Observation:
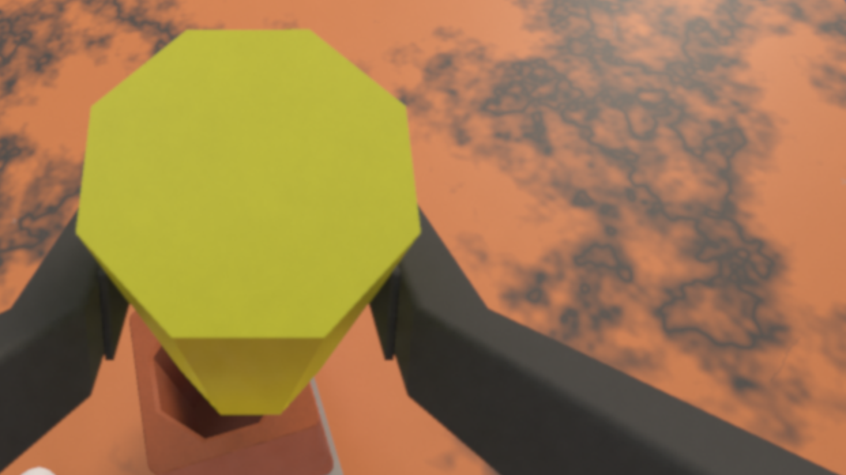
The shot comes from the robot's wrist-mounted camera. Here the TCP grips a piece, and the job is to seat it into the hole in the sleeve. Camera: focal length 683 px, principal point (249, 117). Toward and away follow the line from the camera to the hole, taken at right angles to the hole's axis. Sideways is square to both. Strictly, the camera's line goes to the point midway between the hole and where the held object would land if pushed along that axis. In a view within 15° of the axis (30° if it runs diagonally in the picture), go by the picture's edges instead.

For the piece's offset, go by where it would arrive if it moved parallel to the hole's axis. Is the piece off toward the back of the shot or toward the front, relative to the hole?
Toward the front
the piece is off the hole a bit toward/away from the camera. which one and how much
toward, 6.2 mm
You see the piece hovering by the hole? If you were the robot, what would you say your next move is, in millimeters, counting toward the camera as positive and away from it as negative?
-6.2 mm
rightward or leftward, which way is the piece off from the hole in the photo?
rightward
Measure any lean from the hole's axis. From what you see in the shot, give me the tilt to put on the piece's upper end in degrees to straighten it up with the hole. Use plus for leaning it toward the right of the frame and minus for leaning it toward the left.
-3°
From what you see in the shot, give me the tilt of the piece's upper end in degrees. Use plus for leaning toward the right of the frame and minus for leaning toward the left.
3°
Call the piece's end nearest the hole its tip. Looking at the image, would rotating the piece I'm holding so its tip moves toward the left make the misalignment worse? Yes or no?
Yes
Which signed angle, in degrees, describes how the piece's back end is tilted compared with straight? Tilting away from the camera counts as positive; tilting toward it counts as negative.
-15°
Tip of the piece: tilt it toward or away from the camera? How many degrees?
Toward, 15°
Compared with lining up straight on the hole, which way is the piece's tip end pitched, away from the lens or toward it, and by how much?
Away from the lens, 15°
